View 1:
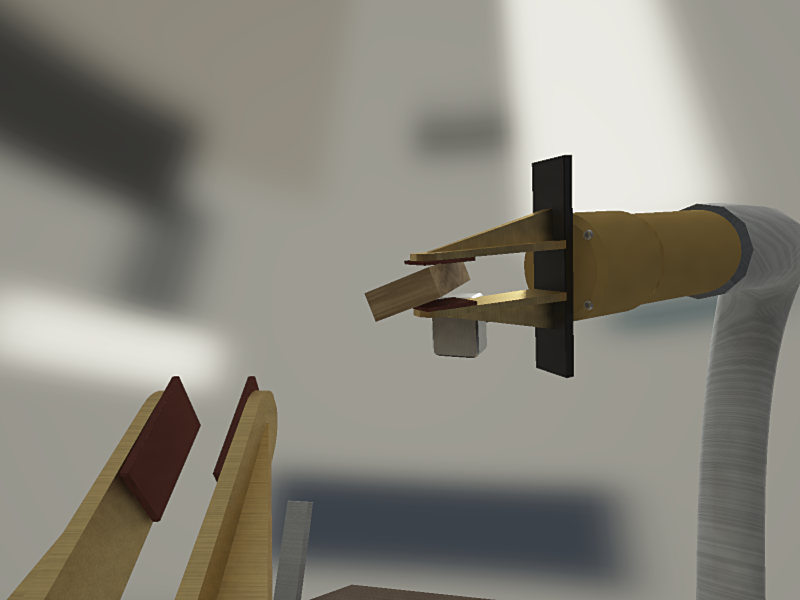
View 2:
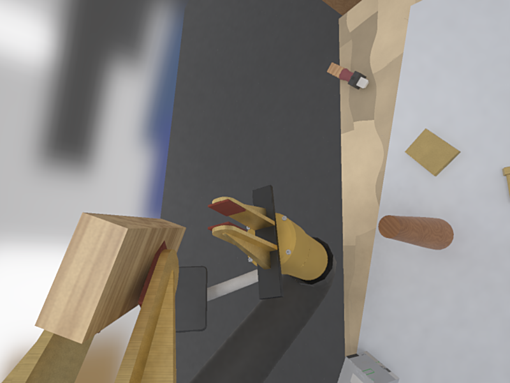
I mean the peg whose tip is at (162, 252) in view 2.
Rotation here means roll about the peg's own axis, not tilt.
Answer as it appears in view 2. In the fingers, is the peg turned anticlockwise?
No
